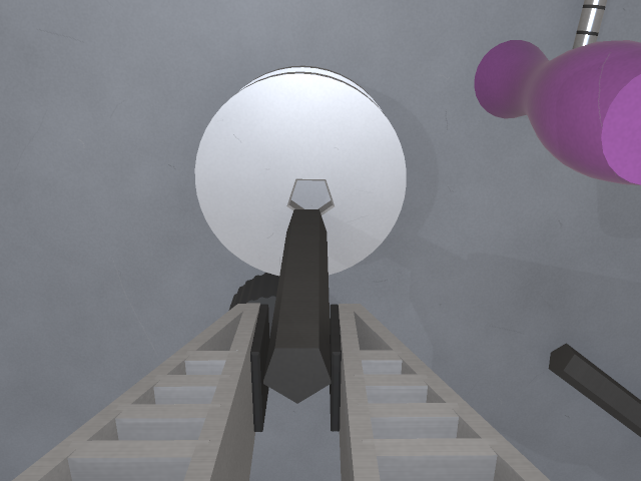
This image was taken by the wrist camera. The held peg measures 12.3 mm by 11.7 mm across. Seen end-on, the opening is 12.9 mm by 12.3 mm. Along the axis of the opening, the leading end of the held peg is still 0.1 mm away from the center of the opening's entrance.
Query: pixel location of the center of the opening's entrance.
(310, 199)
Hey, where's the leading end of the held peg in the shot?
(306, 225)
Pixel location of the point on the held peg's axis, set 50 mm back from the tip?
(301, 305)
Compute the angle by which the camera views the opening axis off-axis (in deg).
18 degrees
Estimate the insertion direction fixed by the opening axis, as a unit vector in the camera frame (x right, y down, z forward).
[-0.03, -0.36, 0.93]
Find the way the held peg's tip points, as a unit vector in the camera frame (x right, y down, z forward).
[-0.03, -0.36, 0.93]
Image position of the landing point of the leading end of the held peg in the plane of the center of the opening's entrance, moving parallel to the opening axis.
(306, 225)
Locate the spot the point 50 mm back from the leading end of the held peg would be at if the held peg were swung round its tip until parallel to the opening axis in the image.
(301, 305)
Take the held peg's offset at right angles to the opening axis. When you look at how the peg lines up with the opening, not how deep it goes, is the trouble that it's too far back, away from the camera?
Yes
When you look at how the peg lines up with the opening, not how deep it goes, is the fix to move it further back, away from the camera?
No
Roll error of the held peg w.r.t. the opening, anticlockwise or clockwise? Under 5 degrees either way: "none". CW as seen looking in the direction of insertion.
none
